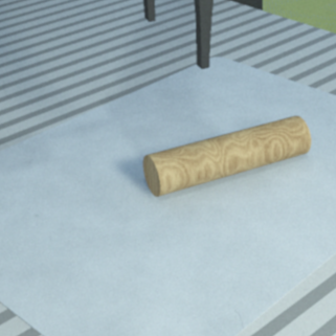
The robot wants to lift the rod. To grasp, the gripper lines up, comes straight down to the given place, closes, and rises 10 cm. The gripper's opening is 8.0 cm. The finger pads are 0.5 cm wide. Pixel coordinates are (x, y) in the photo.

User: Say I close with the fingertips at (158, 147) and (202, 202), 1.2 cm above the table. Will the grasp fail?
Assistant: No
